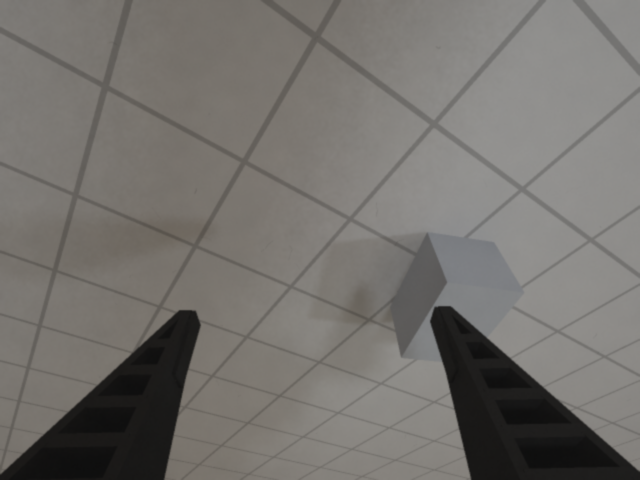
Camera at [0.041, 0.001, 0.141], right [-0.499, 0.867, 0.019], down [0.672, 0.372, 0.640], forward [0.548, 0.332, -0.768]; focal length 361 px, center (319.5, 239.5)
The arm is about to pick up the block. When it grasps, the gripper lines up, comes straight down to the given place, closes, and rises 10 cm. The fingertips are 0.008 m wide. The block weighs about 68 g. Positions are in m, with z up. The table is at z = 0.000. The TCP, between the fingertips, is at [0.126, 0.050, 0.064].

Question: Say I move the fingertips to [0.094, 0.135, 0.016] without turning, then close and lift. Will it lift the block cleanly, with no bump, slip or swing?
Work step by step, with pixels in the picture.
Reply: Open fingertips: [421, 254] and [588, 252]
Their height above the table: 0.016 m
Way in: clear.
The fingers overlap it by 0.018 m from their tips.
They meet a corner or a slope.
That's too steep for friction to hold.
Answer: No.

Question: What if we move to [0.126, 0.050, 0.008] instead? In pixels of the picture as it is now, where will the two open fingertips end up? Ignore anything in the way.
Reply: [227, 219] and [400, 217]

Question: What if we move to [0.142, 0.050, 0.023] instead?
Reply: [208, 264] and [384, 262]

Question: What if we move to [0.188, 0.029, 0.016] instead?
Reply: [143, 297] and [297, 295]

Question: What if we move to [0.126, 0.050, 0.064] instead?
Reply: [199, 317] and [432, 314]

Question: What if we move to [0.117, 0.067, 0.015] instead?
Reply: [268, 229] and [445, 227]

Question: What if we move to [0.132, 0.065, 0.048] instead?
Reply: [241, 307] and [441, 304]

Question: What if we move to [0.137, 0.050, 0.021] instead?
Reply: [213, 255] and [389, 252]
